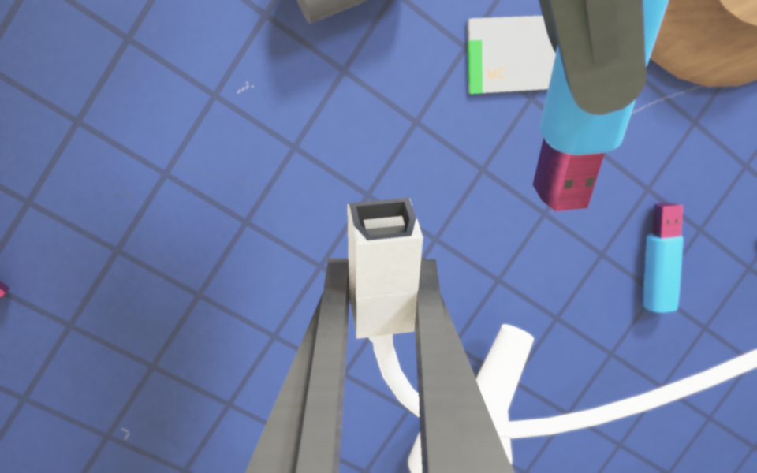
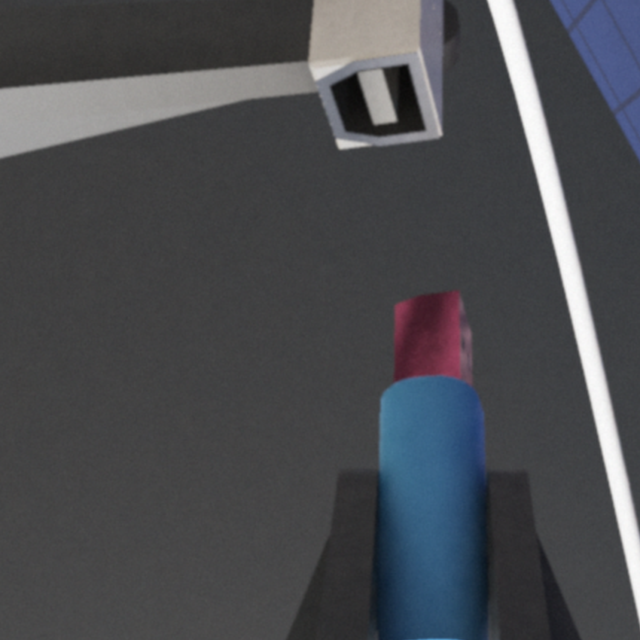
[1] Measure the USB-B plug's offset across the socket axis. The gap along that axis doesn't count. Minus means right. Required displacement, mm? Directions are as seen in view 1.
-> 28.2 mm
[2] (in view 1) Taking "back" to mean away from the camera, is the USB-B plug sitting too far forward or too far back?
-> too far back
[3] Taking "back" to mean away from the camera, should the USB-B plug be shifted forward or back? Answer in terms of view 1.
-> forward
